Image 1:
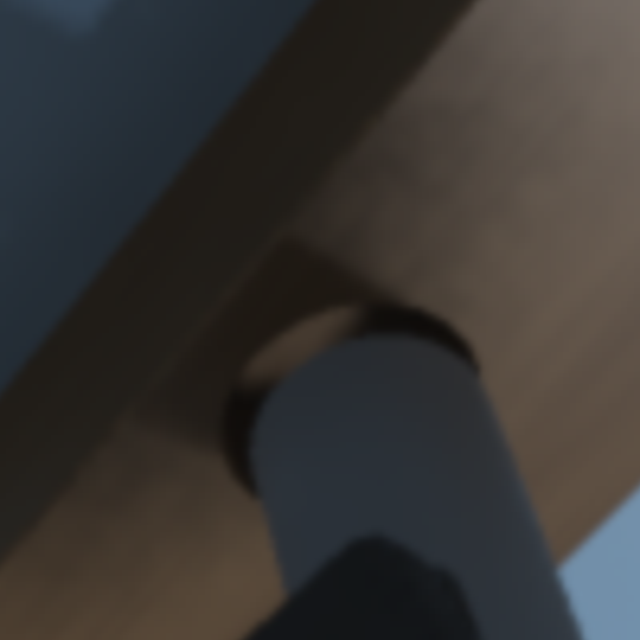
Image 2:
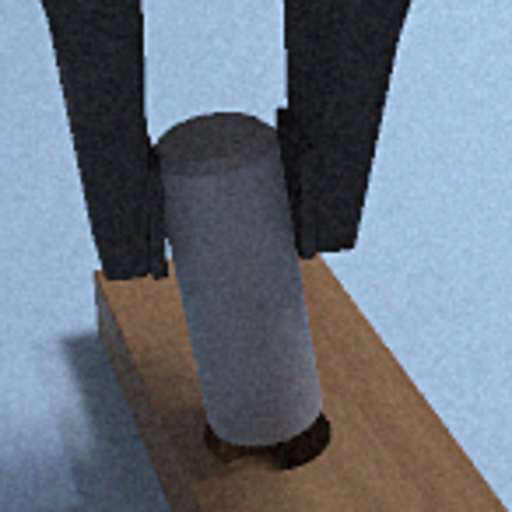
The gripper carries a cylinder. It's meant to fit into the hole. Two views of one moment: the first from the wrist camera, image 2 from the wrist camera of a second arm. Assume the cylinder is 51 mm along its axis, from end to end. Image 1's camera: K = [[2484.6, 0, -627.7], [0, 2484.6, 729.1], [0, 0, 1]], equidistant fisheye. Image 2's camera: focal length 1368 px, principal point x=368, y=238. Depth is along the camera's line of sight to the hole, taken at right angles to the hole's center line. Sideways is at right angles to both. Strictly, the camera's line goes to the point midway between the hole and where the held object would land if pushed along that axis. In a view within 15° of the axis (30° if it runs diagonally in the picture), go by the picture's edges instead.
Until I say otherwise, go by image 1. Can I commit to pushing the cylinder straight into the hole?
No. Swing the cylinder's tail end 3° right and 8° away from the camera, pivoting on its tip. Then slide it straight in.
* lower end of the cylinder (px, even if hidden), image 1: x=369, y=429
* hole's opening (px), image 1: x=351, y=413
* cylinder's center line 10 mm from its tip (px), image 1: x=397, y=513
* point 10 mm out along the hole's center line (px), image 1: x=391, y=504
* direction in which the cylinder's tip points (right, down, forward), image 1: [0.11, -0.67, 0.73]
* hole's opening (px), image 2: x=267, y=432
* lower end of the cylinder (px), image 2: x=266, y=416
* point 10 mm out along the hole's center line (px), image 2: x=267, y=381
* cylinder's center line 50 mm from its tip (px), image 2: x=212, y=140
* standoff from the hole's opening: 0.26 cm
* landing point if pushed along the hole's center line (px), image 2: x=266, y=429
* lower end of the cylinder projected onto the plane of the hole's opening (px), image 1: x=359, y=405
